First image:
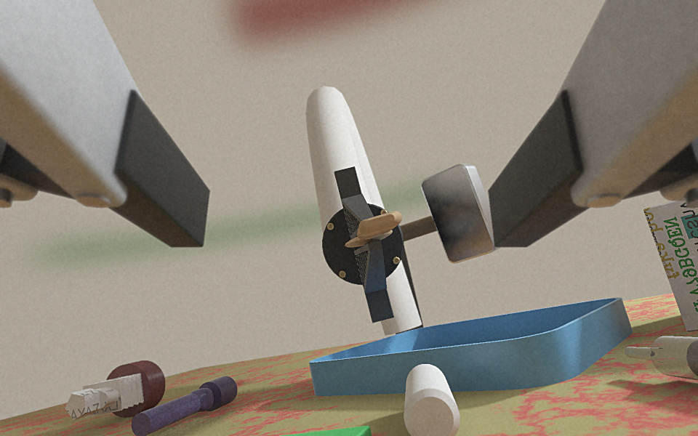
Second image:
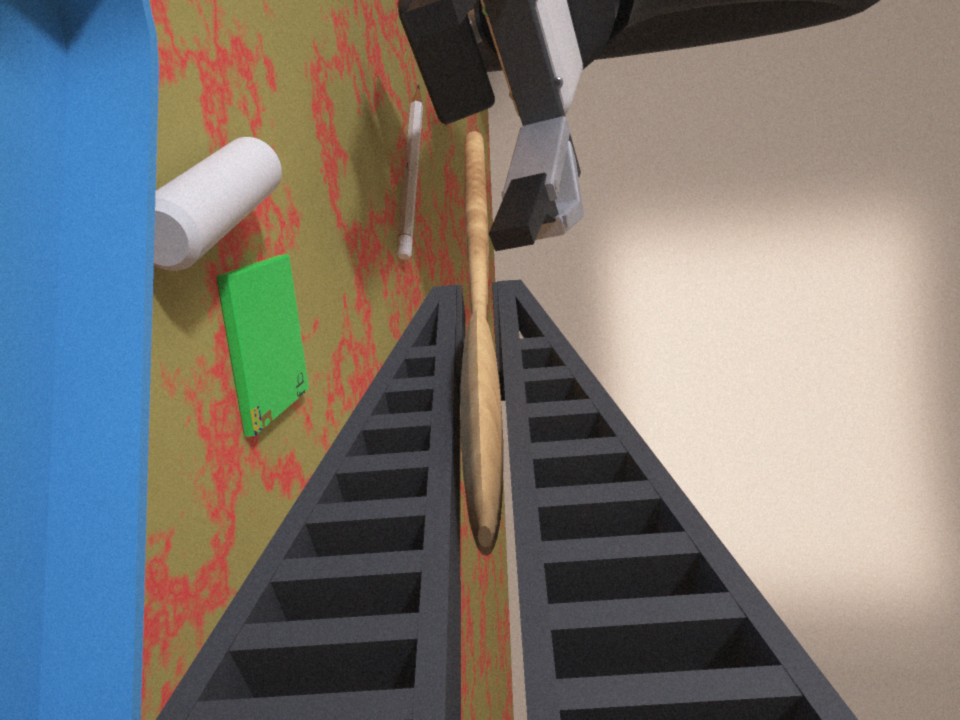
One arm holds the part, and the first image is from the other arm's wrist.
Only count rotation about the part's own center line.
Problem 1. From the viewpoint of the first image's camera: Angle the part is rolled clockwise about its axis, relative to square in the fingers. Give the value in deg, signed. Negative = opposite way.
-2
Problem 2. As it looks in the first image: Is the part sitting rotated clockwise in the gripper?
no
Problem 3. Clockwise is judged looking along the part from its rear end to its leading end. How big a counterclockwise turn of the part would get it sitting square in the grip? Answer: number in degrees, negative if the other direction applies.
2
